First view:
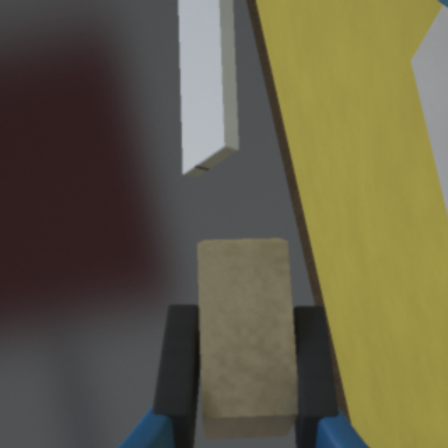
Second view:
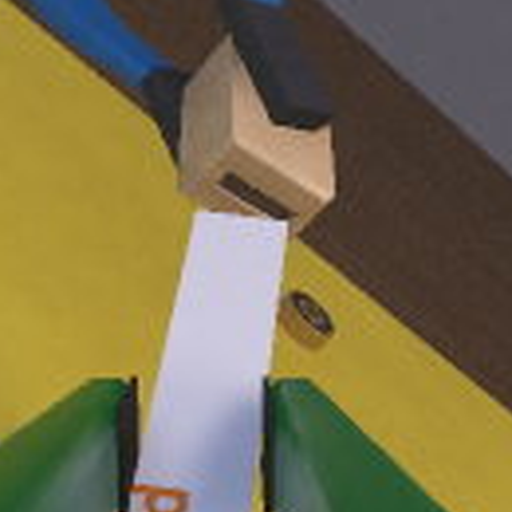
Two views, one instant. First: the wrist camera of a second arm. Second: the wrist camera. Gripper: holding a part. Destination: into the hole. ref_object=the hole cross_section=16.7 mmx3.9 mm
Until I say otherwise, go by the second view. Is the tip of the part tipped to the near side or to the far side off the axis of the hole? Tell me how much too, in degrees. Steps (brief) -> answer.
Tip at (241, 223)
50 mm back along its center line: (206, 420)
If it were straight, that would be at (242, 439)
The difference has a component of 17.5 px to the near side
At about 4.34 px/mm, that's 17.5 / 4.34 = 4.0 mm
Its back end leans asin(4.0 / 50) = 5° that way, so its tip points to the far side
Final answer: far side, 5°
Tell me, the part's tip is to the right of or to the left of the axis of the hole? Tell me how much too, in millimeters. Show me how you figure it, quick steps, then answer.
Tip at (241, 223), hole at (256, 200)
Gap along the axis ≈ 19.4 mm
Pushed straight in, it lands at (241, 157)
Its miss has a component of 14.7 px left
Scale that way ≈ 5.19 px/mm
Offset = 14.7 / 5.19 = 2.8 mm
Final answer: left, 2.8 mm
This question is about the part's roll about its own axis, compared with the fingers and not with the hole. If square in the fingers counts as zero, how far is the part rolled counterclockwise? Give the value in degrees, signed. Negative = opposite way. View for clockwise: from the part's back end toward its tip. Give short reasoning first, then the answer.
Across its tip, its midline runs from (196, 217) to (287, 229)
Square in the fingers, that would run from (196, 220) to (287, 226)
So it's rolled about 4° clockwise
Final answer: -4
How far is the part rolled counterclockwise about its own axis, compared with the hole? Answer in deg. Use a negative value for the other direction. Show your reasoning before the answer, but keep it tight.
Across its tip, its midline runs from (196, 217) to (287, 229)
Matched to the hole, that would run from (205, 197) to (277, 248)
So it's rolled about 33° counterclockwise
Final answer: +33
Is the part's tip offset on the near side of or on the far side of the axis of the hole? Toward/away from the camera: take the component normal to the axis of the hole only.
near side
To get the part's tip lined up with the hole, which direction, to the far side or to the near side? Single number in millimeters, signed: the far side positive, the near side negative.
+10.3
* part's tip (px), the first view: (209, 163)
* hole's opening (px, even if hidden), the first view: (242, 262)
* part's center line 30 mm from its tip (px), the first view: (205, 34)
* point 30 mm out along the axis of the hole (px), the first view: (236, 142)
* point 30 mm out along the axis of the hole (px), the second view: (258, 306)
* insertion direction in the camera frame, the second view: [0.00, -0.77, 0.64]
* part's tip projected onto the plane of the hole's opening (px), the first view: (212, 246)
